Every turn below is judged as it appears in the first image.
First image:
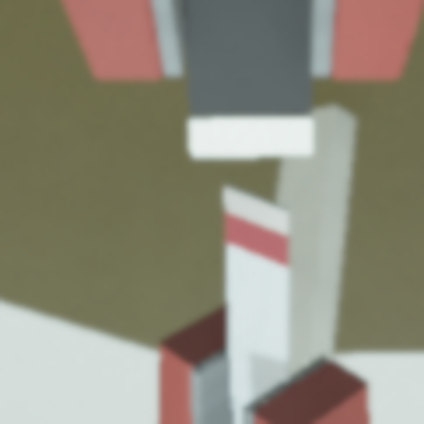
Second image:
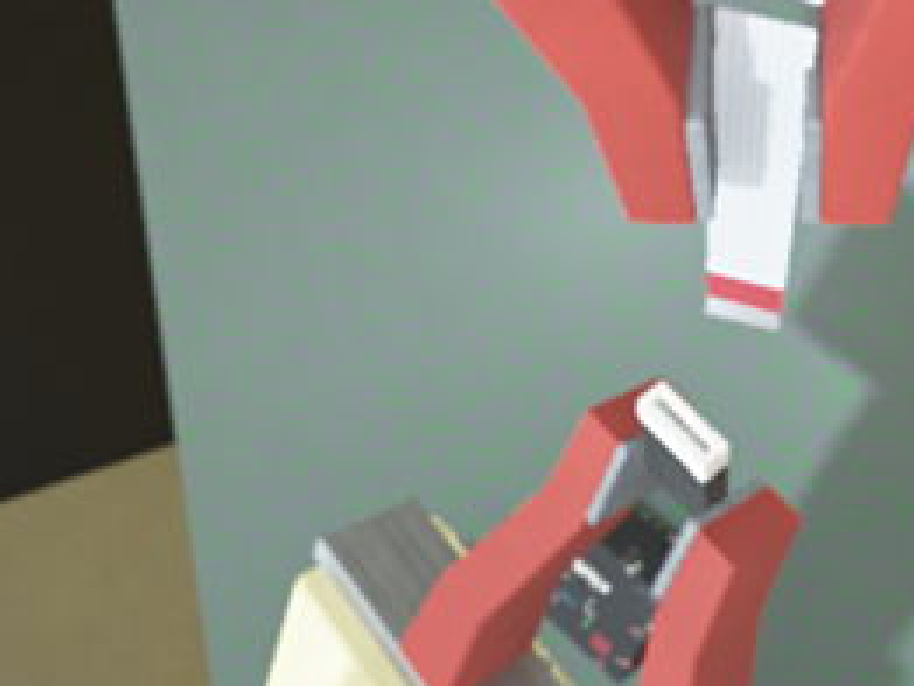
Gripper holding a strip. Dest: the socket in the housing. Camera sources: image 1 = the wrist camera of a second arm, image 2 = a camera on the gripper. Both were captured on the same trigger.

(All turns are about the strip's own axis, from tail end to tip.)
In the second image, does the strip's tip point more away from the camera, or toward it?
away
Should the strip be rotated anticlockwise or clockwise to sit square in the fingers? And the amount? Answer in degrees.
14 degrees clockwise
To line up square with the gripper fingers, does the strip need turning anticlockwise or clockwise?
clockwise
